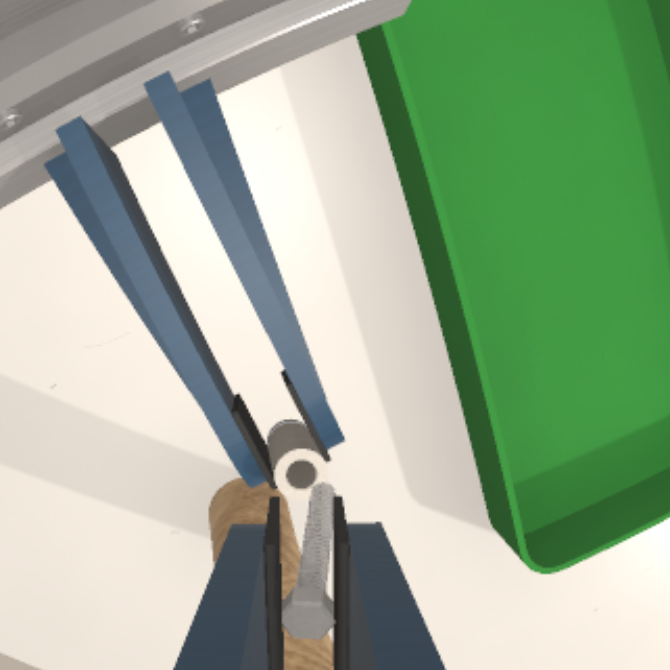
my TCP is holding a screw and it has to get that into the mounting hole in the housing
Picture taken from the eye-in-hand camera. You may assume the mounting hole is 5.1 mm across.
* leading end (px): (323, 492)
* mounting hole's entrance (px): (301, 475)
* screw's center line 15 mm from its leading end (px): (316, 549)
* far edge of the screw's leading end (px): (327, 502)
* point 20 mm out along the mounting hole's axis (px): (315, 516)
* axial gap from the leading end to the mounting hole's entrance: 1.04 cm
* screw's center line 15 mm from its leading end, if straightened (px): (338, 527)
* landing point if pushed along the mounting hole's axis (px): (315, 473)

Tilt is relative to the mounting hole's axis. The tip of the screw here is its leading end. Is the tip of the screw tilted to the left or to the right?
The tip is tilted to the right.

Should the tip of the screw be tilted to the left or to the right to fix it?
The tip should be tilted to the left.

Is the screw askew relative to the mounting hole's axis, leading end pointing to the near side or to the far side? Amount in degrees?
9.2° to the near side
